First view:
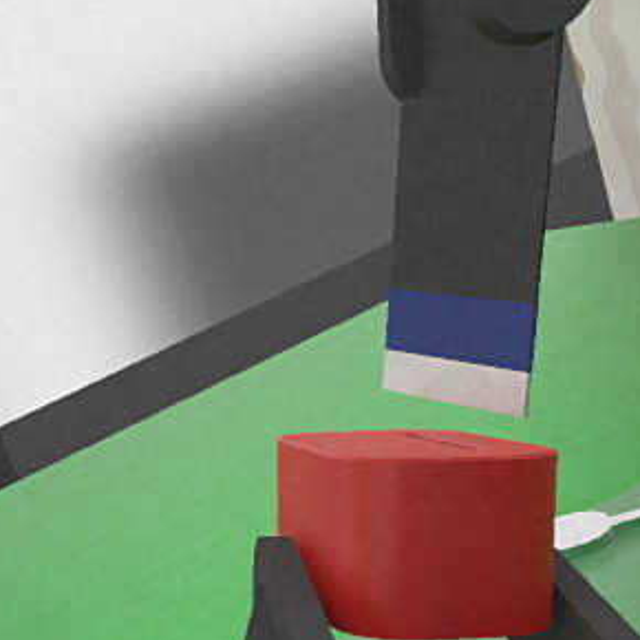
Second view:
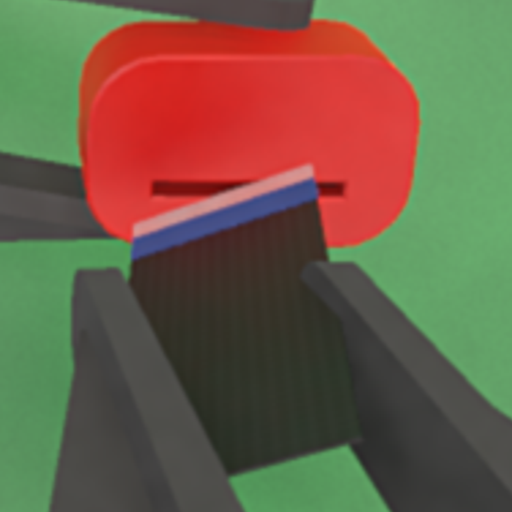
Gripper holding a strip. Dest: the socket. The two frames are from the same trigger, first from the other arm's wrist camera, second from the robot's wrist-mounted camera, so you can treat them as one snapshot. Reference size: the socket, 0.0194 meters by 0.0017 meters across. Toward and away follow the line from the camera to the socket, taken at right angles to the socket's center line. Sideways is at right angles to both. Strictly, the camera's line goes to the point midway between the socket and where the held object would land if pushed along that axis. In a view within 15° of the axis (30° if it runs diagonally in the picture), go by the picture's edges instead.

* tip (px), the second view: x=221, y=197
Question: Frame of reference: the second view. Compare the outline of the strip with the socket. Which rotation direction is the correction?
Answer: Clockwise
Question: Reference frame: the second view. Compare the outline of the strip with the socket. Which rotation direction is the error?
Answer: Counterclockwise
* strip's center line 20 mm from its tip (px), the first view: x=467, y=183
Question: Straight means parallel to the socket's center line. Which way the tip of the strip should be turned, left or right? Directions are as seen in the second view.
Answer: It should be turned to the left.
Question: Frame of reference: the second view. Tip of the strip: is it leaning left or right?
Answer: Right.
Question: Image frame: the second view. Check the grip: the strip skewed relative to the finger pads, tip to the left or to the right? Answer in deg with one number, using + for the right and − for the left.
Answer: 13
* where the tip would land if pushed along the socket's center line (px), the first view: x=449, y=443
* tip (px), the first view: x=450, y=402
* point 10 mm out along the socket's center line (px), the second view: x=263, y=224
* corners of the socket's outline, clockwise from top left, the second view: x=153, y=182, x=345, y=183, x=343, y=198, x=152, y=197
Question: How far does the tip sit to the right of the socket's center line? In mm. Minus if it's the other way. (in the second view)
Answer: -2.6
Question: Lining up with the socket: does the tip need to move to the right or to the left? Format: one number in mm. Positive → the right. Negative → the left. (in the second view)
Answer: 2.6
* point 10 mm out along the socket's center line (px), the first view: x=446, y=337
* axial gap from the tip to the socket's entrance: 4.0 mm
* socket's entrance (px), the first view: x=443, y=440
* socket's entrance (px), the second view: x=248, y=190
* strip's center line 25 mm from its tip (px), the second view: x=224, y=292
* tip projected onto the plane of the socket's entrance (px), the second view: x=216, y=184
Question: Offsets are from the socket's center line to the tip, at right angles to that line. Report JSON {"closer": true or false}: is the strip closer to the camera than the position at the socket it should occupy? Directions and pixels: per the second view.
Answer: {"closer": true}
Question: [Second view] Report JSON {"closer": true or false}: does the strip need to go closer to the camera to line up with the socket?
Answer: {"closer": false}
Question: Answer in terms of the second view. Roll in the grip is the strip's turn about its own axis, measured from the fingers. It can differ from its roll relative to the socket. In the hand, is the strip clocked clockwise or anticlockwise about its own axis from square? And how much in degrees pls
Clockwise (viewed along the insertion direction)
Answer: 24 degrees anticlockwise
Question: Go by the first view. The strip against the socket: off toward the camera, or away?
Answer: toward the camera
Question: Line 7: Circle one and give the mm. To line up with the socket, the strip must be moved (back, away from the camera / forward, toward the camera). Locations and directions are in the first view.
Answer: Back, away from the camera, 3.3 mm
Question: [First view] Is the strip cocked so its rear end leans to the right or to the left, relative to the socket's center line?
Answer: right
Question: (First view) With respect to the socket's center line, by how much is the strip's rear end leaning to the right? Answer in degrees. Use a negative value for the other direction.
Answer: 3
